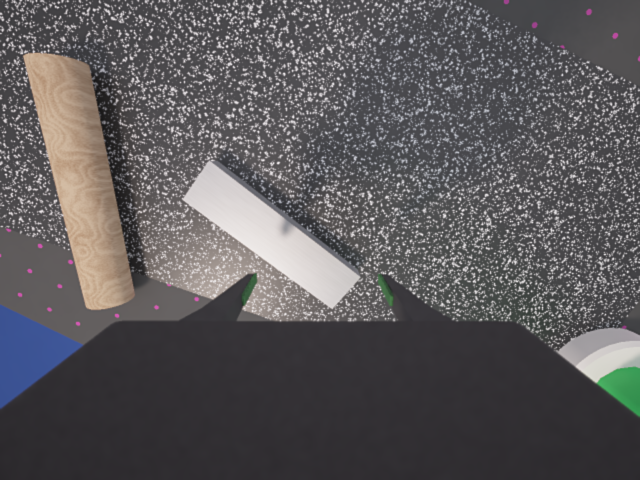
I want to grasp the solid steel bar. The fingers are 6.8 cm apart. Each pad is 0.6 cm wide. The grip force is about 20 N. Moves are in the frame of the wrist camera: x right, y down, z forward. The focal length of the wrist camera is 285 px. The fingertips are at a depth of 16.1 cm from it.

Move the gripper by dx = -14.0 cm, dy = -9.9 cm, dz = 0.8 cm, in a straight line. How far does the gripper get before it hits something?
About 12.3 cm

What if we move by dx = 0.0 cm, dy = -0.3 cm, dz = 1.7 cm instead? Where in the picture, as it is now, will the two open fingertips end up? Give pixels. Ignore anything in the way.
[263, 269] and [372, 270]

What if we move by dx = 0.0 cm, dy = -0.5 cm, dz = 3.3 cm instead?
[268, 263] and [367, 263]
